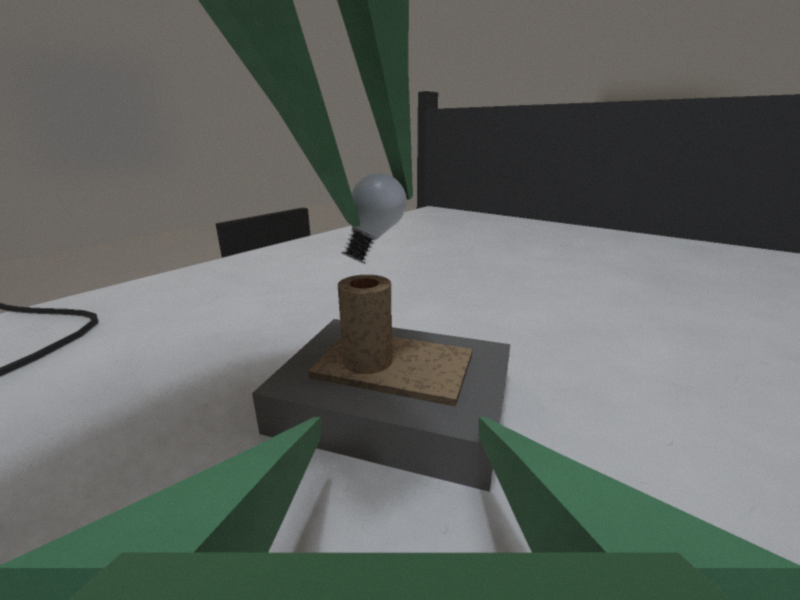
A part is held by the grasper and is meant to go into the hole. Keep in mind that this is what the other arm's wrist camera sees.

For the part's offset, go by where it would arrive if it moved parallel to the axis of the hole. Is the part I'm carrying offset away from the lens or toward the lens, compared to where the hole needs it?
It's offset toward the lens.
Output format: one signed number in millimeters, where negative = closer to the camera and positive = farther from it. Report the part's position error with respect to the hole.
-3.0
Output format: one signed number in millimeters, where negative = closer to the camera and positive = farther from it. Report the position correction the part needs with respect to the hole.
3.0
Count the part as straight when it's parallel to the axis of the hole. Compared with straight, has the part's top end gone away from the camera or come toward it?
Away
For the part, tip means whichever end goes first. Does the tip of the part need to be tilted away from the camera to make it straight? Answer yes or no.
yes
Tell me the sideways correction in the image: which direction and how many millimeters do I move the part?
Right, 5.1 mm
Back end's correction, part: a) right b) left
b
